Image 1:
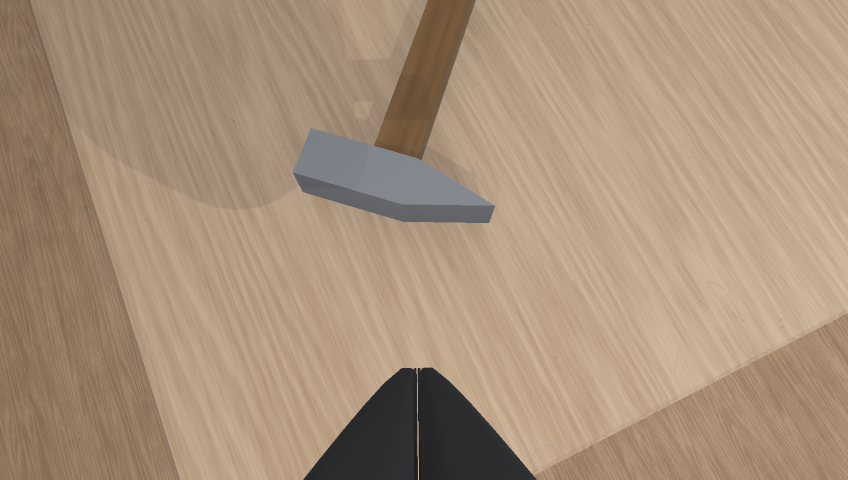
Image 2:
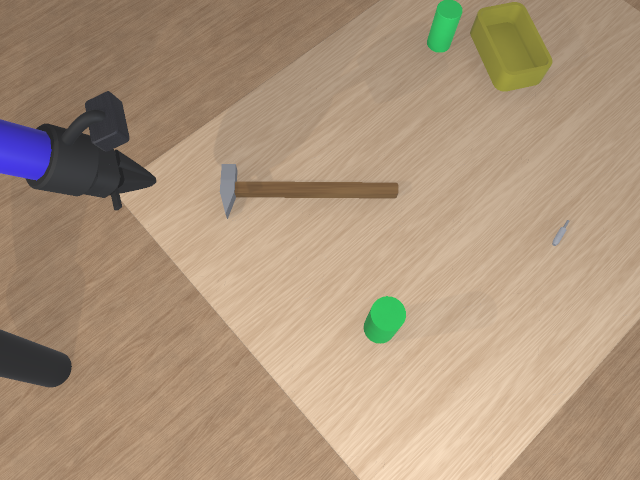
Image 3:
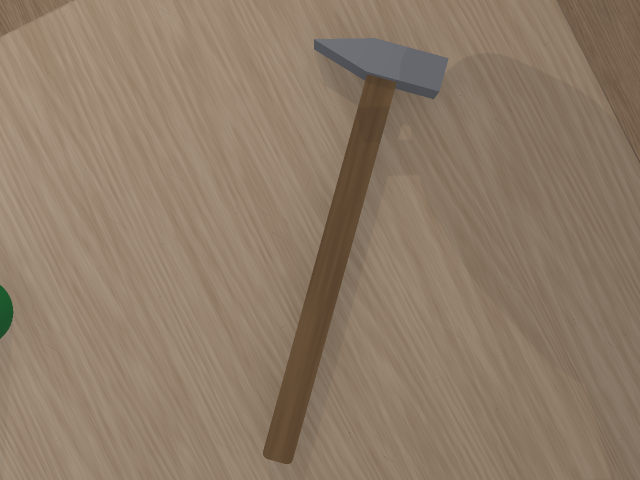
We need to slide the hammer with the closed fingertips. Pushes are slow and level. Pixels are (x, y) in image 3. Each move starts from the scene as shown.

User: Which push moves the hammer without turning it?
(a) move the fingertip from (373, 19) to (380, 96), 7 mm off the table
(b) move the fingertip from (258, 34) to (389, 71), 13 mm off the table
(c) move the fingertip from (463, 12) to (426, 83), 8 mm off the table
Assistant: (a)

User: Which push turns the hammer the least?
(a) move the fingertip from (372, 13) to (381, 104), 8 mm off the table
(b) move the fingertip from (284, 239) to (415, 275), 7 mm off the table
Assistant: (a)

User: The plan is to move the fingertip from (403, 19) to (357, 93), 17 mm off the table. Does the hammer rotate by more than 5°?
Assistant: Yes.

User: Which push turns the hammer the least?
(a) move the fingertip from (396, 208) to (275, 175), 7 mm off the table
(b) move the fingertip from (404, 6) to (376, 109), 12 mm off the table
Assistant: (b)

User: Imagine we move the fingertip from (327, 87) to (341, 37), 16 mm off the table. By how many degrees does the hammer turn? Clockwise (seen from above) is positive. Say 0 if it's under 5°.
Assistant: 26
